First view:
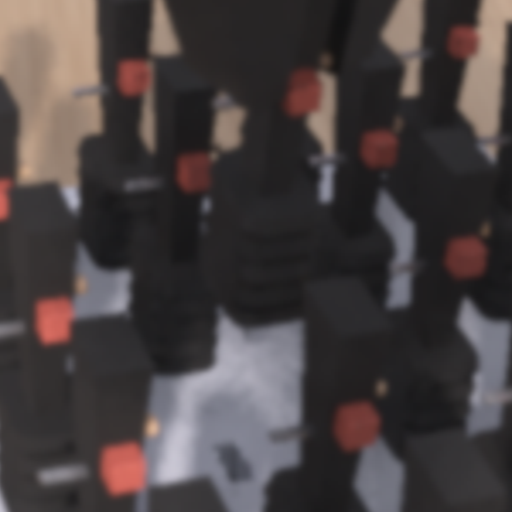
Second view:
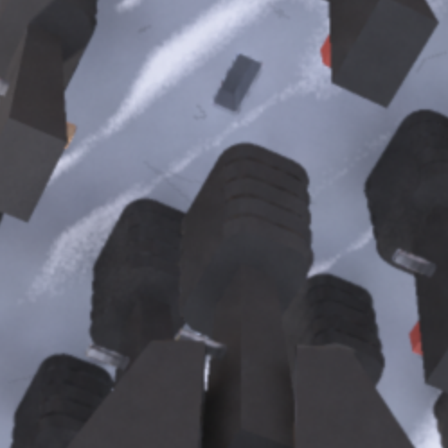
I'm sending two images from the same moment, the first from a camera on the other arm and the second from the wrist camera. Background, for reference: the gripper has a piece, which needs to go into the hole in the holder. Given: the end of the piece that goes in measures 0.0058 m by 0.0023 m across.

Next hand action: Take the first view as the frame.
Swing the piece's back end 5° to the far side, pivoting on its tip. Then push it straight in.
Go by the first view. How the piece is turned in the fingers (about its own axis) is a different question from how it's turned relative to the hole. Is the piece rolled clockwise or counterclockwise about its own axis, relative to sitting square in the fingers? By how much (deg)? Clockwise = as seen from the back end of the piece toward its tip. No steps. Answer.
clockwise, 25°
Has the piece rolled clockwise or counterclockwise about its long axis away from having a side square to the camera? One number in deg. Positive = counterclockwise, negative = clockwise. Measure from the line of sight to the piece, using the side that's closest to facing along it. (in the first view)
+25
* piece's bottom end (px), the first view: x=247, y=325
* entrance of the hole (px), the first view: x=234, y=461
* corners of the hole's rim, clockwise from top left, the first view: x=213, y=446, x=236, y=442, x=255, y=477, x=232, y=481
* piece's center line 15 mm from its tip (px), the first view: x=262, y=213
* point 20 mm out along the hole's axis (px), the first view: x=247, y=318
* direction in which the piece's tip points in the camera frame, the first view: [-0.04, 0.69, 0.72]
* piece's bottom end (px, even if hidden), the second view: x=244, y=173
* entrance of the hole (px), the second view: x=237, y=84
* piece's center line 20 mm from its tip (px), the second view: x=245, y=297
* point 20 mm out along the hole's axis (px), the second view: x=246, y=174
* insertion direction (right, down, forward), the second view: [-0.05, -0.57, 0.82]
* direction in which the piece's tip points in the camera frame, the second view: [-0.01, -0.63, 0.77]
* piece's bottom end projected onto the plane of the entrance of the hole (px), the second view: x=235, y=87
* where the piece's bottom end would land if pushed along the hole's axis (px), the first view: x=235, y=463
